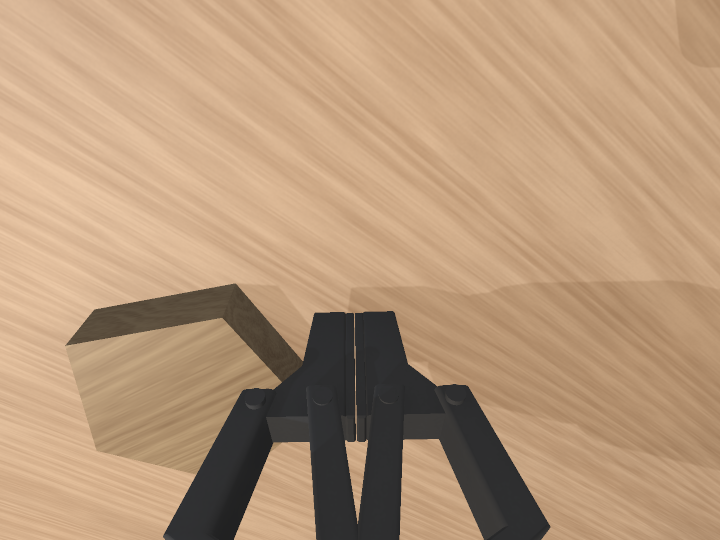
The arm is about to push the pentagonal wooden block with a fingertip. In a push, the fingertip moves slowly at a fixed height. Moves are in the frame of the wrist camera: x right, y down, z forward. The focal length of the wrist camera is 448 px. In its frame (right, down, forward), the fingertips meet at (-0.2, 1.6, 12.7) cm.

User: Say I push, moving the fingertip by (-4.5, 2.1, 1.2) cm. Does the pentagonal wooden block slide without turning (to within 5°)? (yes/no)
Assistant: yes

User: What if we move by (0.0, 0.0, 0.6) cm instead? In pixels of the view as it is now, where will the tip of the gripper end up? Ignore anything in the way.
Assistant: (354, 323)

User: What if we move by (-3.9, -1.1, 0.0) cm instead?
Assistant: (216, 287)

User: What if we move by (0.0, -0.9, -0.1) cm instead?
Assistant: (354, 294)
